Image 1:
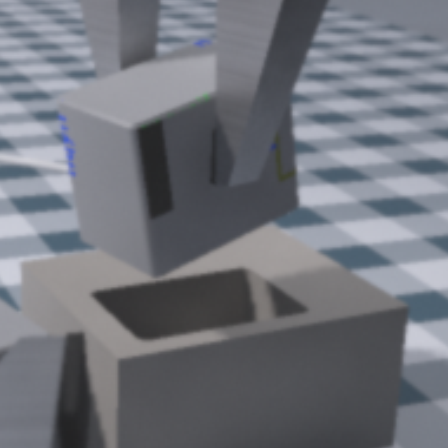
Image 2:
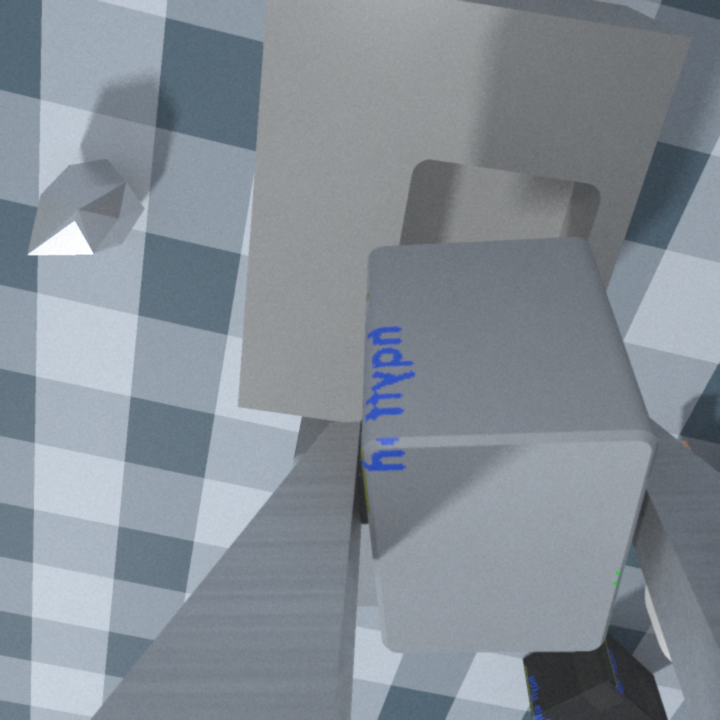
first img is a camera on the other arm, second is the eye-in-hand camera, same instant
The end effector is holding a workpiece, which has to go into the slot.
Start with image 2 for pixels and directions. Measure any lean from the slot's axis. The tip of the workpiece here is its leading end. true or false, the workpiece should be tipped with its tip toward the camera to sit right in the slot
false
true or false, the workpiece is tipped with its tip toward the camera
true
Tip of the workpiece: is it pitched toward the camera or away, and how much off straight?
Toward, 11°
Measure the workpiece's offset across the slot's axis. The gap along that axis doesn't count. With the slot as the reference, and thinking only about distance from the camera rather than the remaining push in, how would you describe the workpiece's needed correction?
Closer to the camera
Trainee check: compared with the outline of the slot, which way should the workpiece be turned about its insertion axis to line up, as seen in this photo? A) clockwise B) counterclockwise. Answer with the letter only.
A
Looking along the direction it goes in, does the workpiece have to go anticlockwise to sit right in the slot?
No
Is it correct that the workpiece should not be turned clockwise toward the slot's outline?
No
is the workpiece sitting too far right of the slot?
no
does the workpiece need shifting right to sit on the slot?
yes
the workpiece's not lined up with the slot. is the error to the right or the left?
to the left
